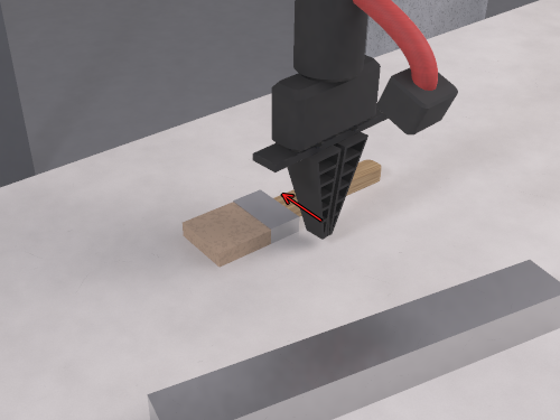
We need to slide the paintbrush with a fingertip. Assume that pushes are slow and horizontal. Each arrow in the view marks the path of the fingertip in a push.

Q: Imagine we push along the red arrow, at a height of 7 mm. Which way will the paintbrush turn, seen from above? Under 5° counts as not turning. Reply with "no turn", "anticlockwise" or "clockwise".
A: anticlockwise

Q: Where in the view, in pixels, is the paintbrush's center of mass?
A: [277, 211]

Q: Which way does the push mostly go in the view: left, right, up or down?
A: left

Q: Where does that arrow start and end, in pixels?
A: From [321, 220] to [283, 194]
